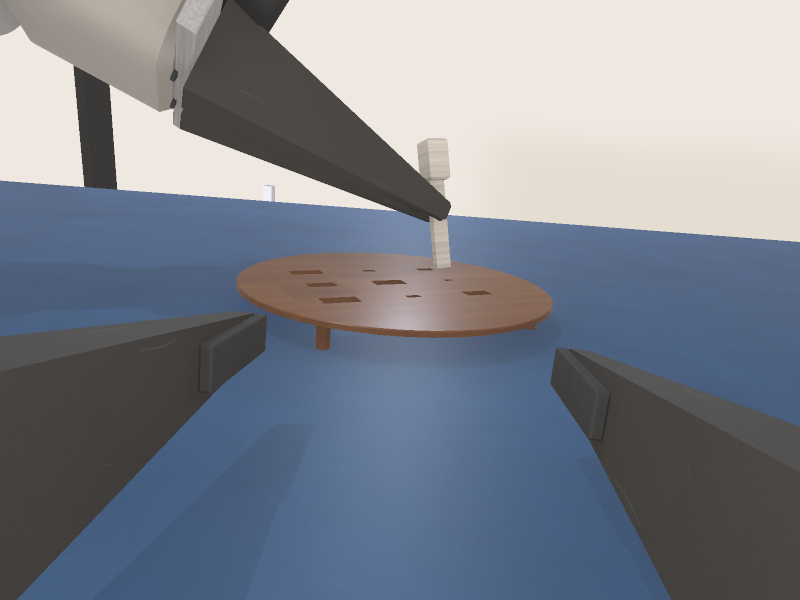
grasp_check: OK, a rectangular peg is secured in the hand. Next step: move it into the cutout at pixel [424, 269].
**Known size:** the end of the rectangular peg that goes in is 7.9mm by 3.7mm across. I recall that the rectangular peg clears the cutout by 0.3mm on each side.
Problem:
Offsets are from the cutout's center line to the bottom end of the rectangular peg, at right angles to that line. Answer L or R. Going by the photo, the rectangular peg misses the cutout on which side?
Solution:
R

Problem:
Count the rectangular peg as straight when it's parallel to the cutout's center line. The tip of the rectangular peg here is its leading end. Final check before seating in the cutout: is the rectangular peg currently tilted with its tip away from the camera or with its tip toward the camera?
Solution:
It is tilted with its tip 8° toward the camera.

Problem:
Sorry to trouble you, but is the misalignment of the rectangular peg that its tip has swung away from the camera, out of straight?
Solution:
No

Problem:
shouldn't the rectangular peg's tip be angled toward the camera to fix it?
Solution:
no

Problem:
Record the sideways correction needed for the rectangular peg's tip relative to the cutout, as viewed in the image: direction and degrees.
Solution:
Left, 10°
